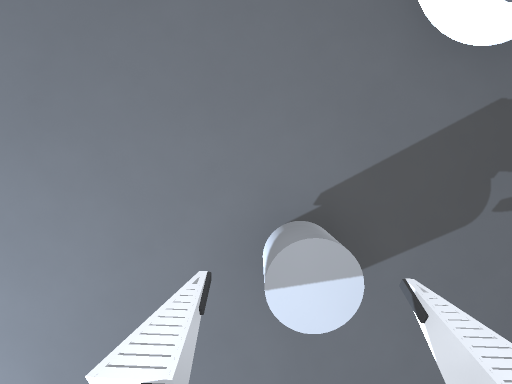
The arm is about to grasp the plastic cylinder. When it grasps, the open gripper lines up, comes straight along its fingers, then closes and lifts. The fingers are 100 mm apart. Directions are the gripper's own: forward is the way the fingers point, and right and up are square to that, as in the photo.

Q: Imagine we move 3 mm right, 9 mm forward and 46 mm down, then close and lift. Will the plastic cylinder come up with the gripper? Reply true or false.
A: false
